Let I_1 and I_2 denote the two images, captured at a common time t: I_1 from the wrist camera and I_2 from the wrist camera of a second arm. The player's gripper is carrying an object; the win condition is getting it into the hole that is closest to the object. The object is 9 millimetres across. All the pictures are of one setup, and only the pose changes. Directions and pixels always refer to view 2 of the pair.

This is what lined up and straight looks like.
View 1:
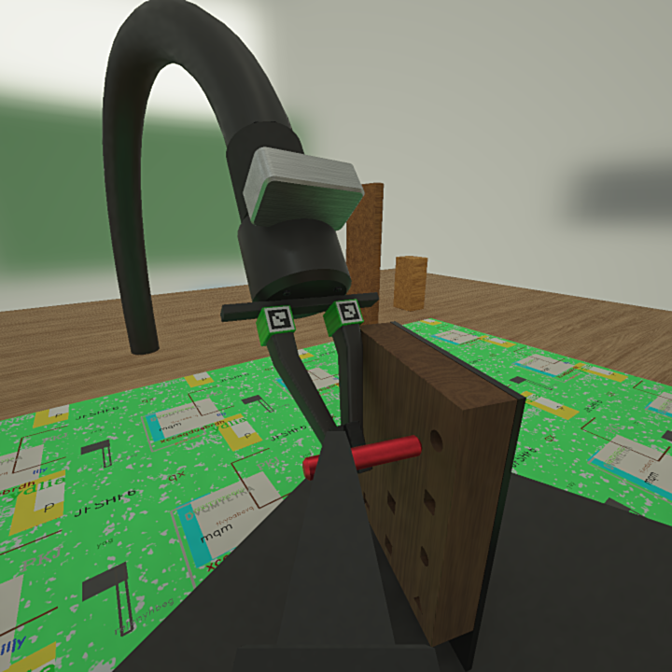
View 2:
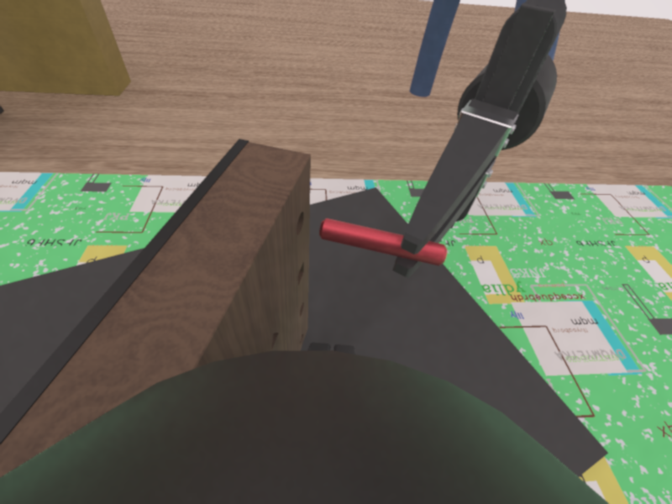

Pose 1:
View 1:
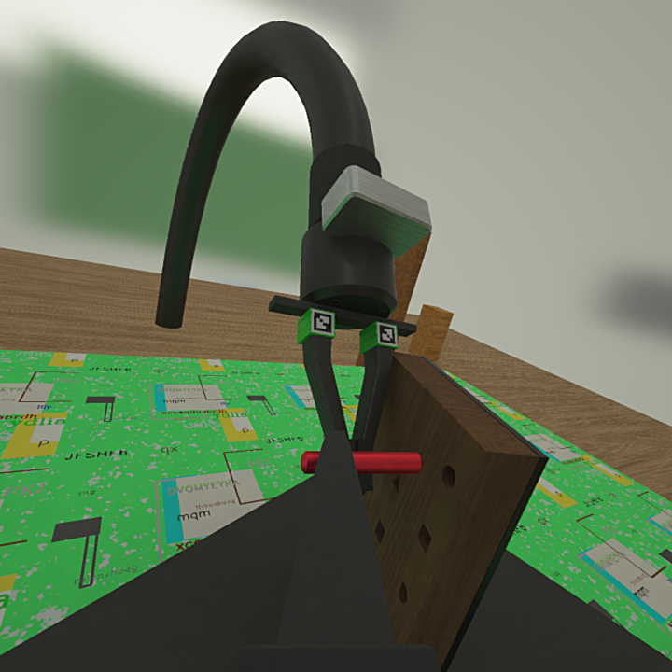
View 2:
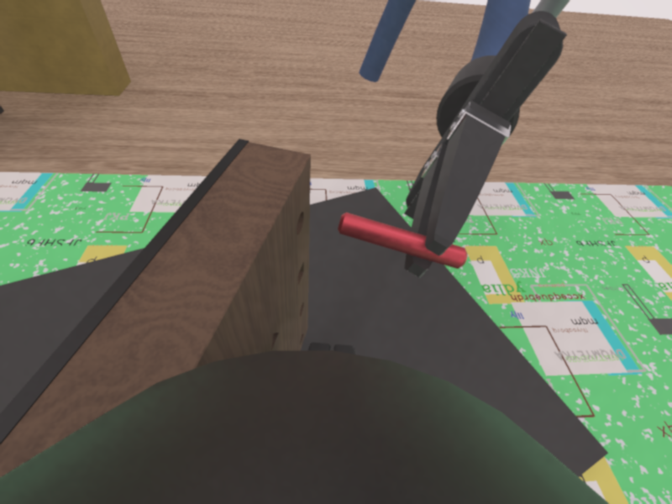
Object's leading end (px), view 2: [339, 222]

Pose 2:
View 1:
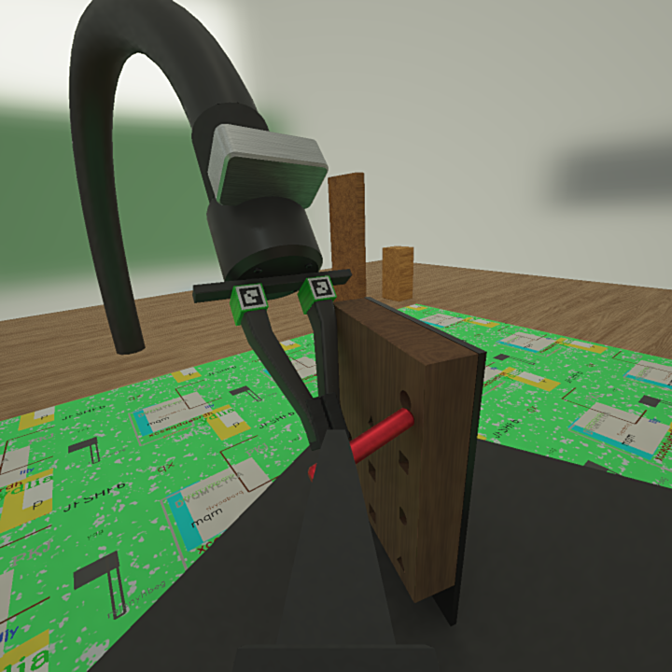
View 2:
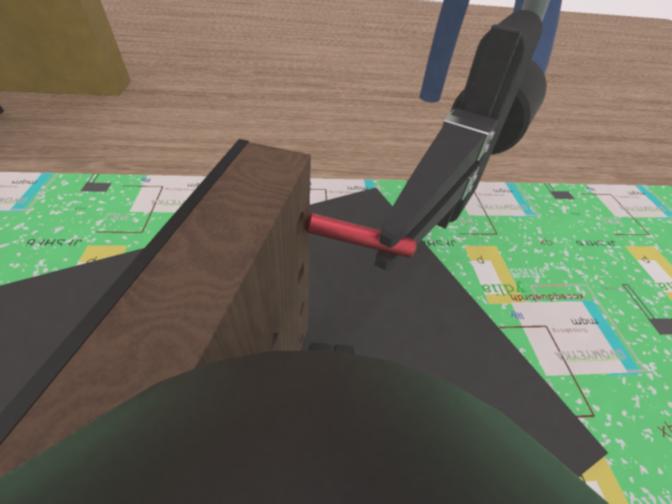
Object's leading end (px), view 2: [306, 222]

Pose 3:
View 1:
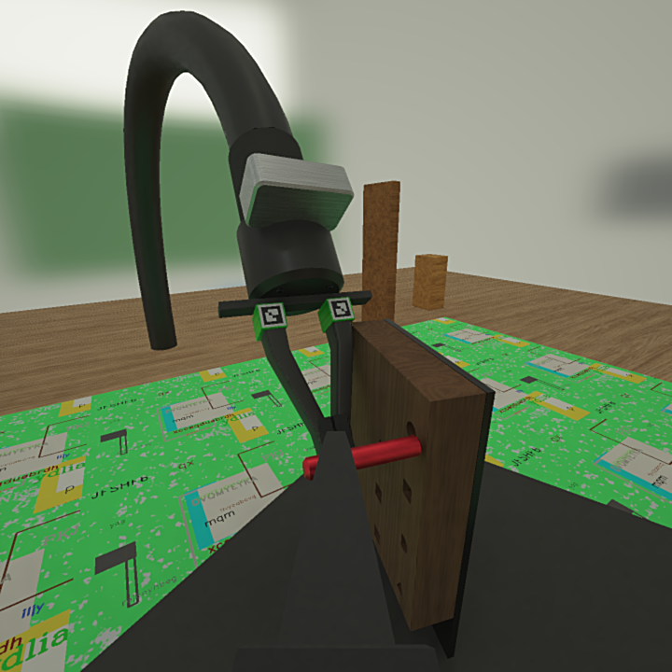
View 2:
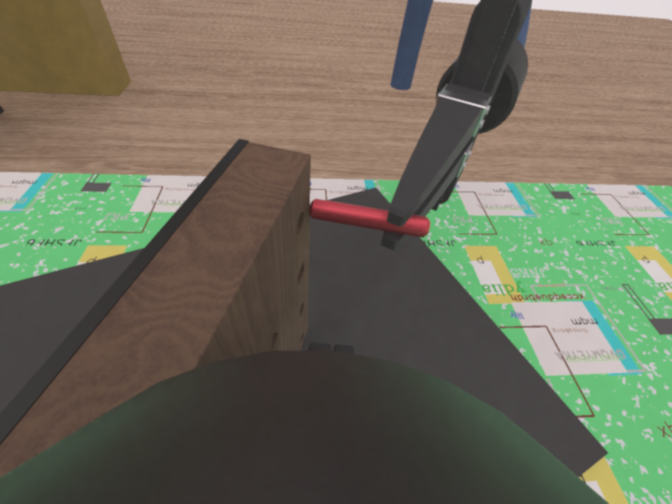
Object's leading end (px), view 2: [310, 208]
